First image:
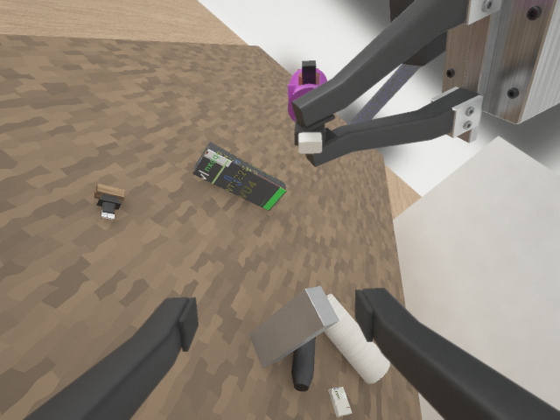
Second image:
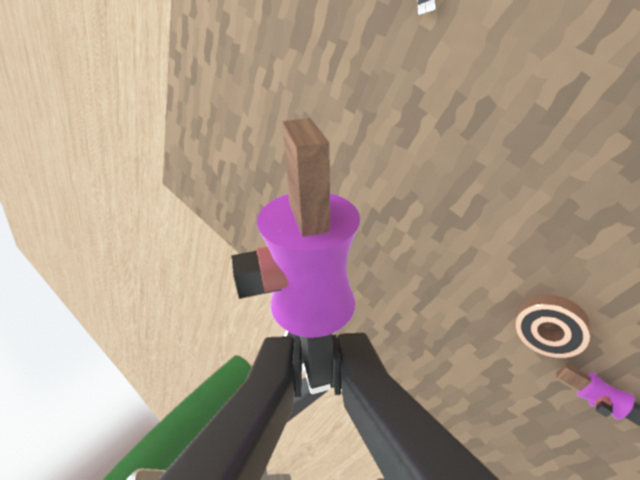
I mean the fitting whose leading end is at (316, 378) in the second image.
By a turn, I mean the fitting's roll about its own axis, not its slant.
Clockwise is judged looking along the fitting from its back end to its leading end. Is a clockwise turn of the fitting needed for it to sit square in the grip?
yes
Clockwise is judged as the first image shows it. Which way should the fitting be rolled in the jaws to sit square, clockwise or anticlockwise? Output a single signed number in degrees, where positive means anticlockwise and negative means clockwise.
12.6
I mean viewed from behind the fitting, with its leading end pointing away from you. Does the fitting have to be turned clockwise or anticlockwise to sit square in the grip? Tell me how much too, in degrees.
12.6 deg clockwise
